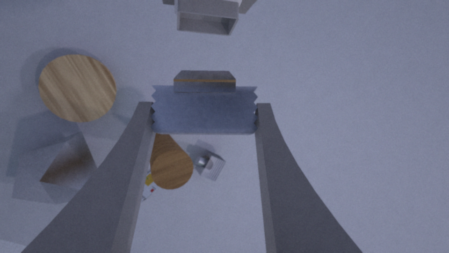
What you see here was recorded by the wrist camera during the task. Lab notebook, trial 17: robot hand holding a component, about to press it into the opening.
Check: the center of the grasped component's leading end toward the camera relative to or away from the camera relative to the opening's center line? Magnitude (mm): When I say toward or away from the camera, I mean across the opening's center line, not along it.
Toward, 9.2 mm
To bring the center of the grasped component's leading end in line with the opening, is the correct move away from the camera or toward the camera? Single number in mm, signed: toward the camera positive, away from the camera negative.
-9.2
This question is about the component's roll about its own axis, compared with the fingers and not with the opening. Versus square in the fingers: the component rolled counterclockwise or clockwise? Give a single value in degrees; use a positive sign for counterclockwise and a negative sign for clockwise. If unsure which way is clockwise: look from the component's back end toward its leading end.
0
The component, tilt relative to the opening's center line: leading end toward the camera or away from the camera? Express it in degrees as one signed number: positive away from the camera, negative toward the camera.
0
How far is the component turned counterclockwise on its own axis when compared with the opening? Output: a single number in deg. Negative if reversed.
11
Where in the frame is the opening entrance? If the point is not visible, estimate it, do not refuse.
(206, 24)
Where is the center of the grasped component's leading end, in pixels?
(206, 75)
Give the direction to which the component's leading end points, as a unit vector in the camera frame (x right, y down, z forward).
[0.01, -1.00, 0.09]
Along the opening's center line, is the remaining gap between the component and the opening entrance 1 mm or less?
No
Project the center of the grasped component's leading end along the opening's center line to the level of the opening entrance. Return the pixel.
(207, 15)
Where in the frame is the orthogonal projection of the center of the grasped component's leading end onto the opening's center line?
(205, 80)
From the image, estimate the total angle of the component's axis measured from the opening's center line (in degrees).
0°
